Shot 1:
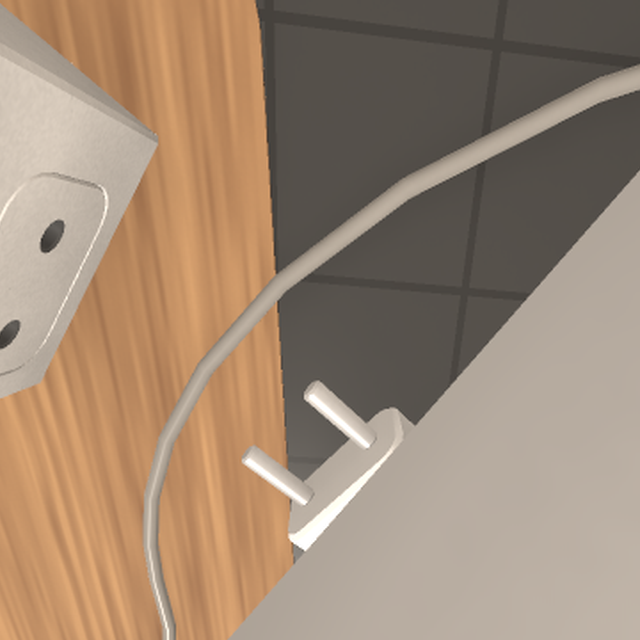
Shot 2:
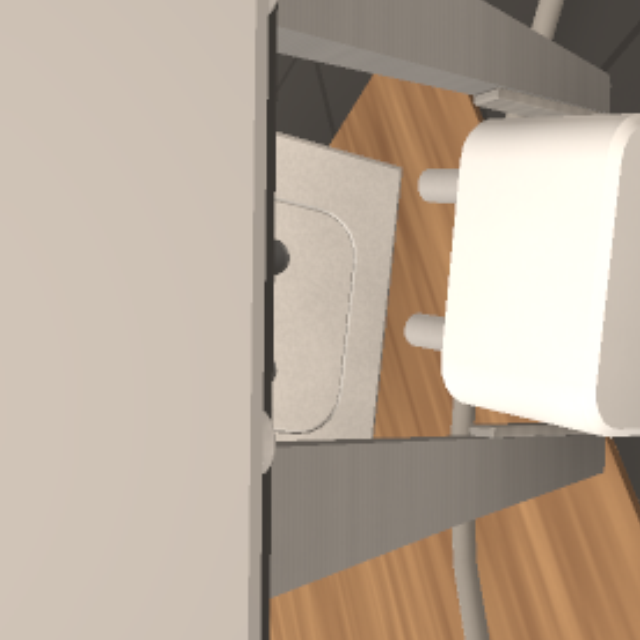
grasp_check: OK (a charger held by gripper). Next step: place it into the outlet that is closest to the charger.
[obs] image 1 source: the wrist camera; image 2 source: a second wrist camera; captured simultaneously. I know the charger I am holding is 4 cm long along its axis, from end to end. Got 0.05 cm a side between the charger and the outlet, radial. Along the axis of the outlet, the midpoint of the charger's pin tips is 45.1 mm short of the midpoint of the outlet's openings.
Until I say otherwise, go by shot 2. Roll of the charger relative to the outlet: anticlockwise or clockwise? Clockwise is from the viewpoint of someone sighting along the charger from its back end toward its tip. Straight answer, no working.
anticlockwise
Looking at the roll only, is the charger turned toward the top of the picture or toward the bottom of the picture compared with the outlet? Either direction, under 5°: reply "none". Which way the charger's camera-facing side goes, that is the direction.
down
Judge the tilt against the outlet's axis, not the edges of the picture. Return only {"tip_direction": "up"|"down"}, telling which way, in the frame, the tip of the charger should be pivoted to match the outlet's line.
{"tip_direction": "down"}
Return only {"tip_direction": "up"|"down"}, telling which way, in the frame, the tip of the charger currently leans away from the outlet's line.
{"tip_direction": "up"}
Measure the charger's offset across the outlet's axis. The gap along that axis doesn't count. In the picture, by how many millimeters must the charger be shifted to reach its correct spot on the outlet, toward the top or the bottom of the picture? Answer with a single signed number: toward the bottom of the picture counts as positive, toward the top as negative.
+5 mm
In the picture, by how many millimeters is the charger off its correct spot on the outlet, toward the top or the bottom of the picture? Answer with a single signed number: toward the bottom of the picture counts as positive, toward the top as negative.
-5 mm
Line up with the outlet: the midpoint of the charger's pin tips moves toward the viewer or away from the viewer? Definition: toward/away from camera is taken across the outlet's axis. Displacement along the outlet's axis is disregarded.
toward
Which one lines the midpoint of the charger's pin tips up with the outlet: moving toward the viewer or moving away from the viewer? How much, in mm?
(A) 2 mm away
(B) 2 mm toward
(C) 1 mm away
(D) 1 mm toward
B
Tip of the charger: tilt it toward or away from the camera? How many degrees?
Away, 6°
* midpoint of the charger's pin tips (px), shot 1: [277, 421]
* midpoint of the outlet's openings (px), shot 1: [29, 287]
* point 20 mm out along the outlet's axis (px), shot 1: [141, 363]
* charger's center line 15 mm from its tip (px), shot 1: [334, 467]
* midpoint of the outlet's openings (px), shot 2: [266, 313]
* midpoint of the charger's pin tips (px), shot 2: [421, 257]
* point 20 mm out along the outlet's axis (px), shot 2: [322, 307]
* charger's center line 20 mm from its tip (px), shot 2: [530, 268]
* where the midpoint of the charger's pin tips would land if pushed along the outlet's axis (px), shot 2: [274, 280]
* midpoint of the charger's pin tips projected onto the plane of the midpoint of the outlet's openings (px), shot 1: [45, 257]
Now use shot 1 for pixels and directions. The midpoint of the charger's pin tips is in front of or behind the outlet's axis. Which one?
in front
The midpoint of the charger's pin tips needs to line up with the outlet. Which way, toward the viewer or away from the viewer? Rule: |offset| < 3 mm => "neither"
neither
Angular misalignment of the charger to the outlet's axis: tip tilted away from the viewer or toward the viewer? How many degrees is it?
11° toward
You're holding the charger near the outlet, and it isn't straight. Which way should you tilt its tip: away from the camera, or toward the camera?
away
